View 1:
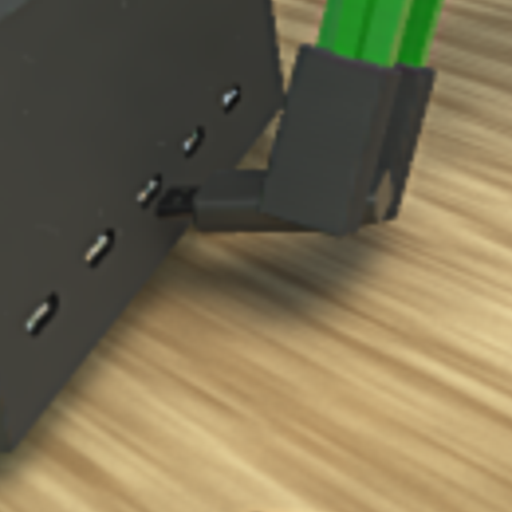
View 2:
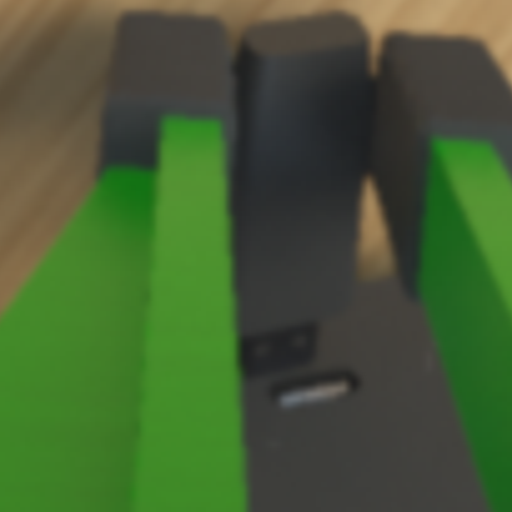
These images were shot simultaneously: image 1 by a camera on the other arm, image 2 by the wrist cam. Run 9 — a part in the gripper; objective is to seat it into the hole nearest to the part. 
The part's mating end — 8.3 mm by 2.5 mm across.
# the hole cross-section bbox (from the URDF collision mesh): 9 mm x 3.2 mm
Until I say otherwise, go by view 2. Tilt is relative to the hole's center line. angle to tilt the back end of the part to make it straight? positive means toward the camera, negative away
-2°
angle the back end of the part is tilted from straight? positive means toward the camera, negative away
+2°
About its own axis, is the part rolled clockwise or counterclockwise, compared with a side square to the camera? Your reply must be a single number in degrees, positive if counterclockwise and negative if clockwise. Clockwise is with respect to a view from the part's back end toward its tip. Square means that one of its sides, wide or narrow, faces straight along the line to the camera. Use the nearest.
27
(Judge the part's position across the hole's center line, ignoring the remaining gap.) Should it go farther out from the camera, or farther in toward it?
Farther in toward the camera, 1.6 mm.
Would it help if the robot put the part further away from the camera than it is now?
No
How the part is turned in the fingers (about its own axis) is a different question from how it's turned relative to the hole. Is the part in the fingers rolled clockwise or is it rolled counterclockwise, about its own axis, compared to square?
counterclockwise
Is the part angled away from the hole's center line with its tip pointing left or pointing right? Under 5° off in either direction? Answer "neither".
neither
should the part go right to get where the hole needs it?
yes
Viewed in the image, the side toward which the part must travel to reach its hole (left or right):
Right
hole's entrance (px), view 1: [151, 191]
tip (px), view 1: [163, 202]
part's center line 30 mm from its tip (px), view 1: [348, 197]
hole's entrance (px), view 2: [315, 386]
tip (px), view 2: [273, 364]
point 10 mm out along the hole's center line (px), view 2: [327, 295]
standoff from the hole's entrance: 0.3 mm
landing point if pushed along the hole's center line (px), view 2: [272, 367]
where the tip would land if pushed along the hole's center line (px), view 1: [161, 202]
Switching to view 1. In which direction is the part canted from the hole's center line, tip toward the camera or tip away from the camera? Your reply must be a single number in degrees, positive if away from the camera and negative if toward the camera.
-1
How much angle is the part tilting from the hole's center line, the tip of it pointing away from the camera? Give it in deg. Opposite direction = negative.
-1
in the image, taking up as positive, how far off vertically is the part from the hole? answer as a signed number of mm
-1.8 mm
